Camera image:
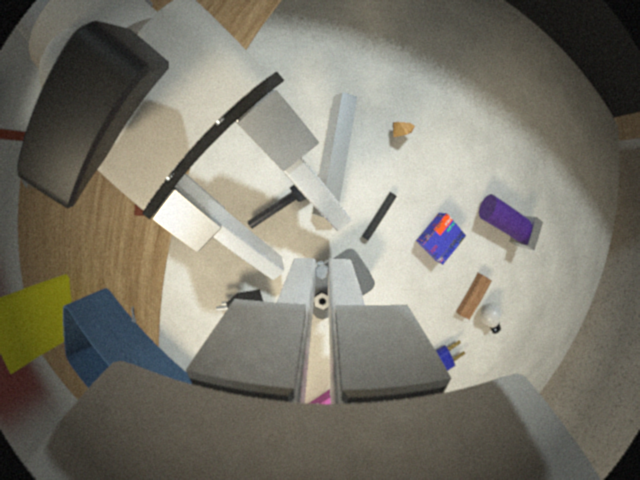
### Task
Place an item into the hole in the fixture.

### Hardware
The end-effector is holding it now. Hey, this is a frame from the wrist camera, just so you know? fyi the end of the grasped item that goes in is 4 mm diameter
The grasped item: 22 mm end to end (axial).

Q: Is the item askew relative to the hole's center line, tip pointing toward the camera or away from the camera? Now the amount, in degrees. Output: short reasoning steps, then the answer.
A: If it were straight, the item would be seen about 15° from end-on
It's seen about 10° from end-on
Its tail end leans 15 - 10 = 5° toward the camera, so its tip points away from the camera
Answer: Away, 5°

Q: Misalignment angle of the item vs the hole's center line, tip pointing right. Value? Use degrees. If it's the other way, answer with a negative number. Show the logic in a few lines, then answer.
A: Tip at [320, 264]
20 mm back along its center line: [321, 271]
If it were straight, that would be at [318, 274]
The difference has a component of 3.3 px right
At about 2.08 px/mm, that's 3.3 / 2.08 = 1.6 mm
Its tail end leans asin(1.6 / 20) = 5° that way, so its tip points left
Answer: -5

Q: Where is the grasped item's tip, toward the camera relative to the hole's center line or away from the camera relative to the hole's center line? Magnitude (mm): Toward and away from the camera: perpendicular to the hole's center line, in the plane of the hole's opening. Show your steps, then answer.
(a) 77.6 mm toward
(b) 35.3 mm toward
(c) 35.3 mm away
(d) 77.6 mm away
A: Tip at [320, 264], hole at [322, 301]
Gap along the axis ≈ 29.3 mm
Pushed straight in, it lands at [322, 253]
Its miss has a component of 47.3 px toward the camera
Scale that way ≈ 1.34 px/mm
Offset = 47.3 / 1.34 = 35.3 mm
Answer: b
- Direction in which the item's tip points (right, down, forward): [-0.03, -0.07, 1.00]
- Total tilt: 7°
